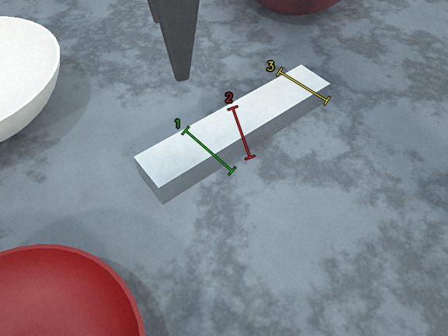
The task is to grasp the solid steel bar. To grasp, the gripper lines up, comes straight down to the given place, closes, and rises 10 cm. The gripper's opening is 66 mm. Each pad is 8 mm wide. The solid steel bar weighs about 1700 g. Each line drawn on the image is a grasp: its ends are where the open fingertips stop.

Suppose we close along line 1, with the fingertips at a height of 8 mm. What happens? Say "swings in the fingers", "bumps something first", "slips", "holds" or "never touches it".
swings in the fingers
